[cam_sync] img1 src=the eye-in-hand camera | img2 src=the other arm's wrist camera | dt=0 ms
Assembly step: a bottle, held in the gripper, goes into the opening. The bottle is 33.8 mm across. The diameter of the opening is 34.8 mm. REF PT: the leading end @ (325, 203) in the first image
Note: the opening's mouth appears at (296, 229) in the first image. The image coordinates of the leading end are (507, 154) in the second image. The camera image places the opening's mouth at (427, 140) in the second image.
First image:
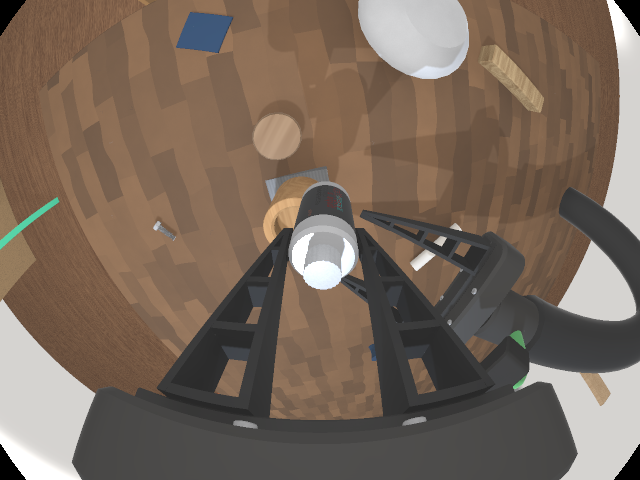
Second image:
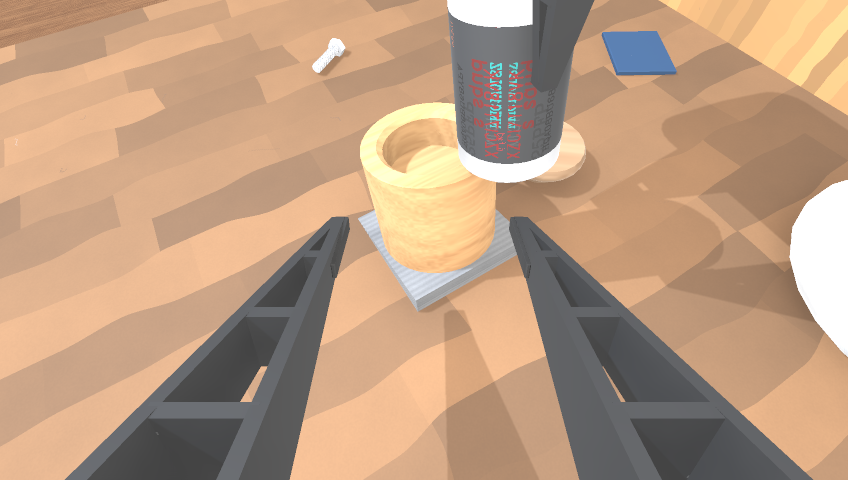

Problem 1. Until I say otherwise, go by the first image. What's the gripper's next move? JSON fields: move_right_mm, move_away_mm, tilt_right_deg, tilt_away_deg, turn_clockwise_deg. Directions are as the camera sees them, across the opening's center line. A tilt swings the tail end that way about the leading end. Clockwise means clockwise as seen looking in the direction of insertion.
{"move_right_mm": -18.8, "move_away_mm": 24.2, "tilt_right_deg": 1, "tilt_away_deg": 0, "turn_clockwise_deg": 0}
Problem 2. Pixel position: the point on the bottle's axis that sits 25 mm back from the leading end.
(325, 220)
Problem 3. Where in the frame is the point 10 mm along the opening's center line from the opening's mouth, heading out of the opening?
(295, 236)
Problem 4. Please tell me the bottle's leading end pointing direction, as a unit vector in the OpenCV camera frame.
[0.04, -0.55, 0.83]
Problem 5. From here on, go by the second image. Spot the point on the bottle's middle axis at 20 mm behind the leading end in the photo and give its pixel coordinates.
(509, 102)
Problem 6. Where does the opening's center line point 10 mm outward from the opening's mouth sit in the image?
(424, 117)
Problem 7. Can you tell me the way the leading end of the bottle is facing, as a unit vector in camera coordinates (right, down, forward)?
[0.12, 0.66, 0.74]
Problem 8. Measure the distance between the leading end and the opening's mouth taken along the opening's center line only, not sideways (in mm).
0.5
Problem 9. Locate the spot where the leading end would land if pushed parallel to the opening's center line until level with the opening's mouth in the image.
(507, 155)
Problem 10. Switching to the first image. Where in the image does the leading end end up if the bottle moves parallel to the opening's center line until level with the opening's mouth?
(325, 202)
